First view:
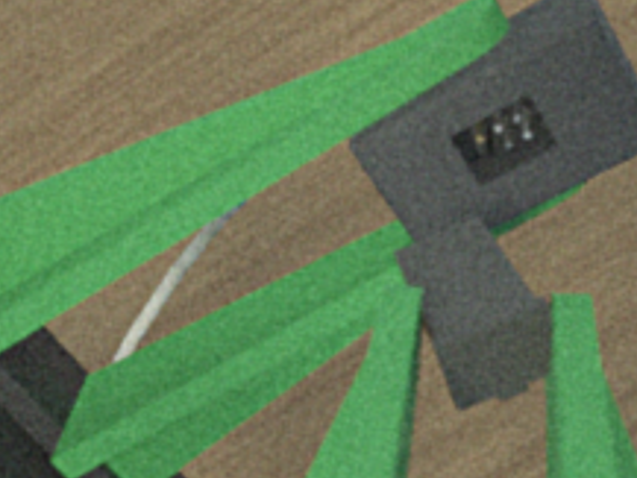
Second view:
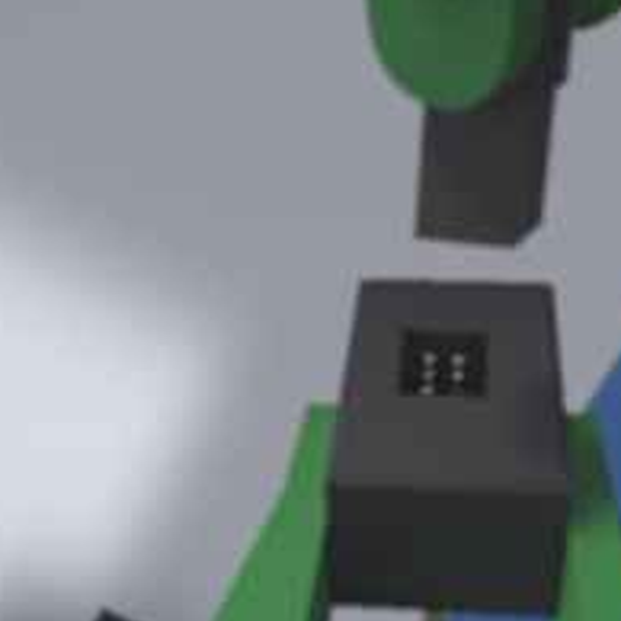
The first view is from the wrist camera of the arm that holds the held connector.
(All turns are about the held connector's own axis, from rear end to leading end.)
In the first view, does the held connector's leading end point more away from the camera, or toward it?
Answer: away
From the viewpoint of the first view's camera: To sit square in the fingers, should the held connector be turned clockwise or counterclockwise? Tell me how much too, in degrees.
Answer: 19 degrees clockwise
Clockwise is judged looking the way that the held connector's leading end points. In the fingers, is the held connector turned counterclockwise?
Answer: yes
